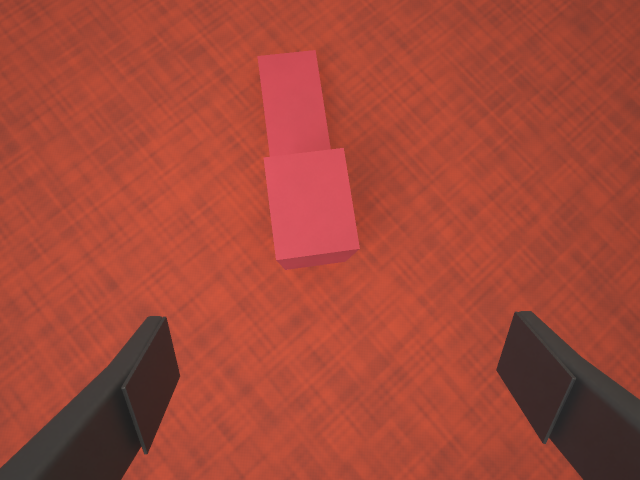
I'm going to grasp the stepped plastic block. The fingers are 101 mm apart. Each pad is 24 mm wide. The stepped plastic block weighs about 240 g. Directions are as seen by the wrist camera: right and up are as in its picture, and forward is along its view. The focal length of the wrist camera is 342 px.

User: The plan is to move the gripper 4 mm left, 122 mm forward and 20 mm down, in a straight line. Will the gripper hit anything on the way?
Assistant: No

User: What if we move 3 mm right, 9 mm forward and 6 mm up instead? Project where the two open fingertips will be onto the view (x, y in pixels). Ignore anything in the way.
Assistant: (194, 319) and (499, 314)

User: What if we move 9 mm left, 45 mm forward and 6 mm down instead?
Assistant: (197, 329) and (429, 326)

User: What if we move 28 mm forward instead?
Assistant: (205, 324) and (466, 320)

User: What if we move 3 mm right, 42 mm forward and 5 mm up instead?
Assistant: (224, 305) and (460, 302)

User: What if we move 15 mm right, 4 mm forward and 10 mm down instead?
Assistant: (229, 375) and (544, 368)

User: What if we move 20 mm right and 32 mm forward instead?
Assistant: (258, 321) and (510, 318)

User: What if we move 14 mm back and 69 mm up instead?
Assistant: (150, 97) and (532, 100)
